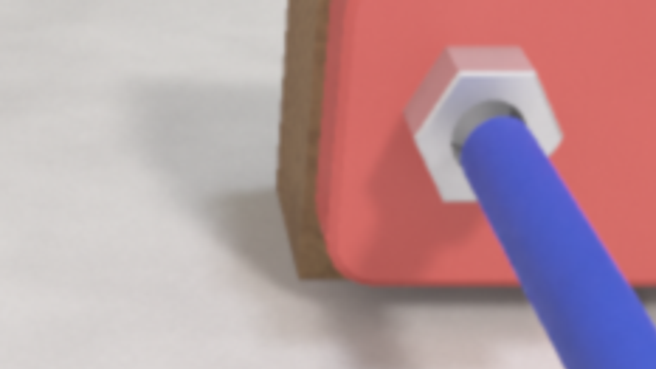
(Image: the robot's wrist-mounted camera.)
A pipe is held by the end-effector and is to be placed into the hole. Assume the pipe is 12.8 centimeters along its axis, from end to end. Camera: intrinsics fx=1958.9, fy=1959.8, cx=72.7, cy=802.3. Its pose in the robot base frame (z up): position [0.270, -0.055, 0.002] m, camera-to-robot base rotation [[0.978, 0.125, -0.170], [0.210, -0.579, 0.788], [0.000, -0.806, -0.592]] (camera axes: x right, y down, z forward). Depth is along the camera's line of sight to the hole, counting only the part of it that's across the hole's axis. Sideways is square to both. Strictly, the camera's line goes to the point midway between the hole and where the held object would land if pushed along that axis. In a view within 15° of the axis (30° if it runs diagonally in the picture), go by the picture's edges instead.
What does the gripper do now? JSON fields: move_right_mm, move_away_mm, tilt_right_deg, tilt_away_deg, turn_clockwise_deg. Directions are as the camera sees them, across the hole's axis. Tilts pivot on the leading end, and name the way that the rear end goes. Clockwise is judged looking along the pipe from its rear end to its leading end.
{"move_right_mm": 0.0, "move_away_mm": 0.0, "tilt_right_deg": -1, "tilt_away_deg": 0, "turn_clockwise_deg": 0}

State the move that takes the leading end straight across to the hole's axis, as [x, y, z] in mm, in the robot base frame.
[0.0, 0.0, 0.0]

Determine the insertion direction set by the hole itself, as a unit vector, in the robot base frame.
[-0.21, 0.98, 0.00]

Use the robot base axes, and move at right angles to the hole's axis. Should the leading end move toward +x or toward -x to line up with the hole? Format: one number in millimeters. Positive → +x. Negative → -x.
0.0
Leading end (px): x=498, y=155
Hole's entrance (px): x=489, y=138
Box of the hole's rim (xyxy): [451, 100, 528, 176]
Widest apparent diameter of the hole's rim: 82 px
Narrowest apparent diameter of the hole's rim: 72 px
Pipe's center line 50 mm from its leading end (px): x=598, y=329
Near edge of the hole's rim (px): x=472, y=106
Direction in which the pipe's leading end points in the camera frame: [-0.01, -0.59, 0.81]
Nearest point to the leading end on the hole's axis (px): x=498, y=155
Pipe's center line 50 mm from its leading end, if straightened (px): x=593, y=332
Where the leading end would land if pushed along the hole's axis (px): x=489, y=138
